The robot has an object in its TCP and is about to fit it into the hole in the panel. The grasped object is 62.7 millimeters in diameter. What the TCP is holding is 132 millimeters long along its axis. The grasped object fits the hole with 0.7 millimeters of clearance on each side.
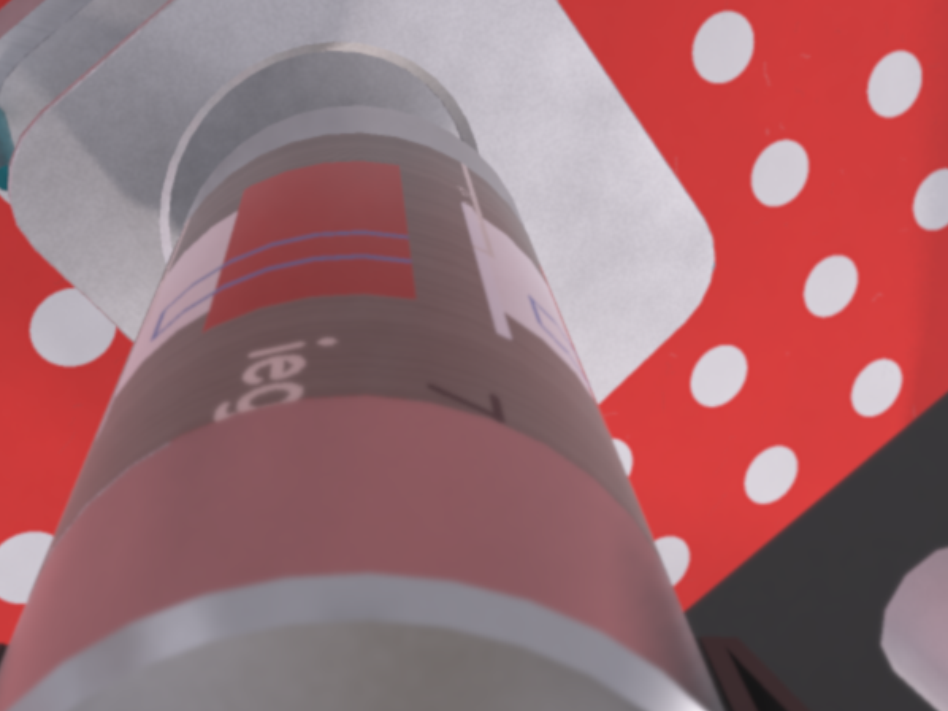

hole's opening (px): (329, 209)
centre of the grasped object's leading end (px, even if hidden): (354, 272)
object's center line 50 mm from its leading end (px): (354, 409)
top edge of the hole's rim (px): (327, 52)
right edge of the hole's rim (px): (473, 192)
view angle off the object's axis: 22.1°
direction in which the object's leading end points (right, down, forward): [-0.02, -0.28, 0.96]
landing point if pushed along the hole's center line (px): (308, 224)
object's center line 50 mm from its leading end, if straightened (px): (471, 397)

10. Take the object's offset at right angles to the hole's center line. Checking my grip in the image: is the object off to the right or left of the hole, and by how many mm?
Left, 4.3 mm

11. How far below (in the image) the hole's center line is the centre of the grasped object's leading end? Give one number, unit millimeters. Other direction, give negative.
2.6

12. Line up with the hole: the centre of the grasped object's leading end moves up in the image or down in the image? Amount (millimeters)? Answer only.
up, 2.6 mm

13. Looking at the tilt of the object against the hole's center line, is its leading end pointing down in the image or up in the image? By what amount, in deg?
up, 0.2°

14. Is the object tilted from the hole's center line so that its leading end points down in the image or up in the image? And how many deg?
up, 0.2°

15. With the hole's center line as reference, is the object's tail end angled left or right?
left
